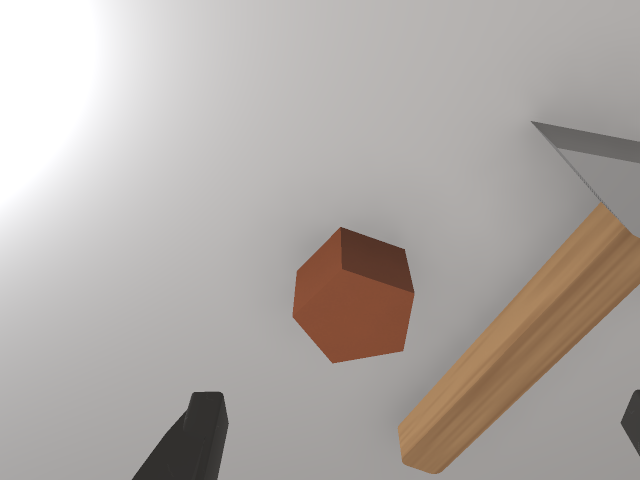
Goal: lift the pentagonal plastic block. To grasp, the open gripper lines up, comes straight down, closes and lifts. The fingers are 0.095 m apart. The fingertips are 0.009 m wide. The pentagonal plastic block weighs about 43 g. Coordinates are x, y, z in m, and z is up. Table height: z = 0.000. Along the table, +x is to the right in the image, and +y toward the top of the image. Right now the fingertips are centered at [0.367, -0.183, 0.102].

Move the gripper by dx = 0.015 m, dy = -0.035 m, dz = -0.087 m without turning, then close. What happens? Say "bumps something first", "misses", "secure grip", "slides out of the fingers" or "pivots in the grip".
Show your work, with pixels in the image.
Open fingertips: [304, 297] and [532, 294]
Their height above the table: 0.015 m
Way in: a finger hits the pentagonal plastic block at [301, 311].
Answer: bumps something first

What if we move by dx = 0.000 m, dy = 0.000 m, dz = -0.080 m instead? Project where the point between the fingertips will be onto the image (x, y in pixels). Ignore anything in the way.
[390, 234]

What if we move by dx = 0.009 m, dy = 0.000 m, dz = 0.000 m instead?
[460, 407]

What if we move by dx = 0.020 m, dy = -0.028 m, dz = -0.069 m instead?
[440, 312]

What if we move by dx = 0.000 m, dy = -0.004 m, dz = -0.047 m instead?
[399, 299]

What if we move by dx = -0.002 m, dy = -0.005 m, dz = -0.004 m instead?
[409, 406]

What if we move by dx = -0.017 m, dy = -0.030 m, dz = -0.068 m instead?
[344, 315]

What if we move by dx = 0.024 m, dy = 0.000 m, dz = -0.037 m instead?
[484, 309]
